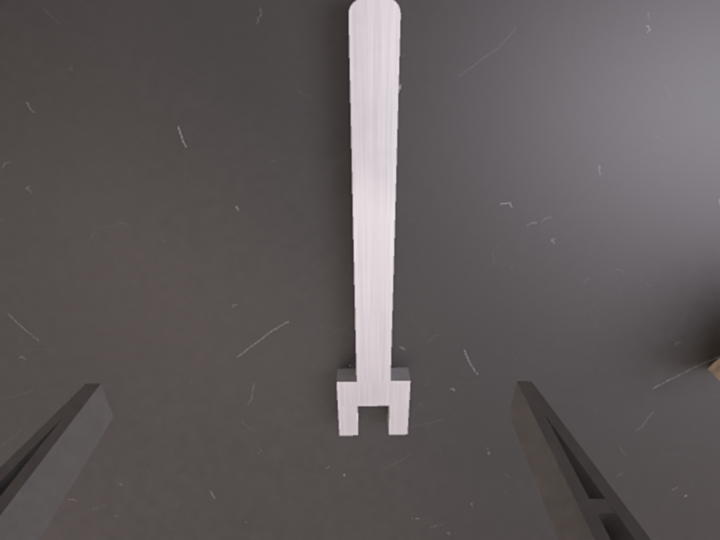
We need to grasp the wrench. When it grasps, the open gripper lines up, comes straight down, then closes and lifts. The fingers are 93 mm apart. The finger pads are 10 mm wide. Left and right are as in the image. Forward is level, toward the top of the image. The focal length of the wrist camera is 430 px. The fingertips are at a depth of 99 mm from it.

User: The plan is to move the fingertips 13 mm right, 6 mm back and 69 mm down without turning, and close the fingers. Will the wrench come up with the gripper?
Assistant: Yes
